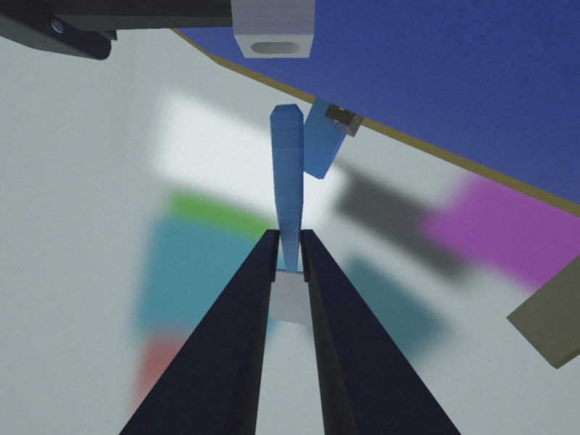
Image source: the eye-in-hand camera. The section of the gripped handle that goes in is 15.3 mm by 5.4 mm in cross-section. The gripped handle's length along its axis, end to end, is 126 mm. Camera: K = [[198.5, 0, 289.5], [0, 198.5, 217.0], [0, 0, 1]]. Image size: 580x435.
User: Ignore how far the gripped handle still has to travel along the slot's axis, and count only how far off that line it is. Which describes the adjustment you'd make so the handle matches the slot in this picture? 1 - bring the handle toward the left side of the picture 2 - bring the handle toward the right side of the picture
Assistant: 1
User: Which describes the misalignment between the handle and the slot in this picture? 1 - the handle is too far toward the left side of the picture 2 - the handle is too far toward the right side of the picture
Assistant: 2
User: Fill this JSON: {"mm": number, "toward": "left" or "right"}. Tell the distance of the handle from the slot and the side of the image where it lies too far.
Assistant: {"mm": 3.9, "toward": "right"}
